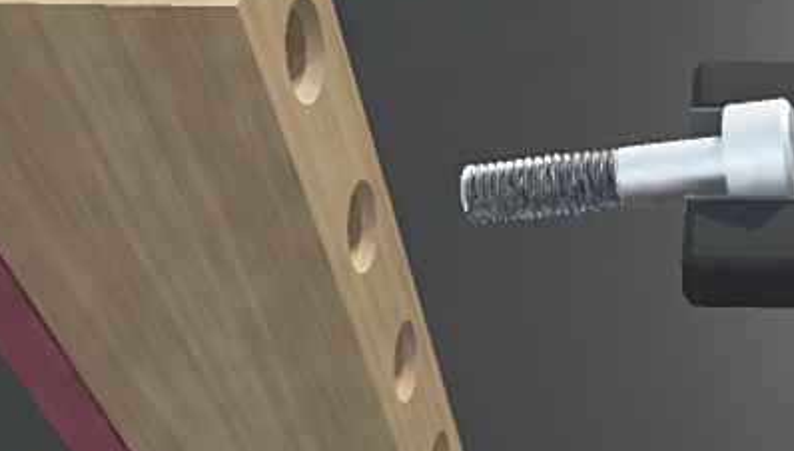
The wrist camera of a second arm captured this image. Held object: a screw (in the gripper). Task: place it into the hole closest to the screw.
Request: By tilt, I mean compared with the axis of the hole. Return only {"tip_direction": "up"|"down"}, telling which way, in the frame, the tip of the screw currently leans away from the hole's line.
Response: {"tip_direction": "down"}

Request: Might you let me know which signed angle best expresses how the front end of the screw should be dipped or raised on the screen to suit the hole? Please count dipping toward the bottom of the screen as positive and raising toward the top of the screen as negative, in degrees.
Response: -7°

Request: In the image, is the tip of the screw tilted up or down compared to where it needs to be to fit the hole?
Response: down

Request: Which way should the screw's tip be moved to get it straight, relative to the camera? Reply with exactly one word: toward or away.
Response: toward

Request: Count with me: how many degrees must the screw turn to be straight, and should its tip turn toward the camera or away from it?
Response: 8 degrees, toward the camera.

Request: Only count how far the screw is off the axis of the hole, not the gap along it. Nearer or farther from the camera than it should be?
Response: farther

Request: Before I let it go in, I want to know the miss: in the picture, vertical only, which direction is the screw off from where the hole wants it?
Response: Up

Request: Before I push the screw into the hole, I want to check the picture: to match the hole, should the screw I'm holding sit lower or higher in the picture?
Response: lower
